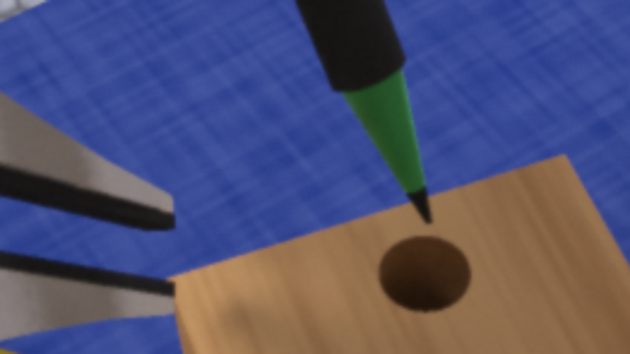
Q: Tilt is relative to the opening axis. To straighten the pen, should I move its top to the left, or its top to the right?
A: Top to the right
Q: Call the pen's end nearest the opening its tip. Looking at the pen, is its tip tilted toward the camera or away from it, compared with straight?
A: toward
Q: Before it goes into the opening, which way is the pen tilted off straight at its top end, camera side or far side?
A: Far side
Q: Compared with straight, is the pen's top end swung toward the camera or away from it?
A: The top end is swung away from the camera.
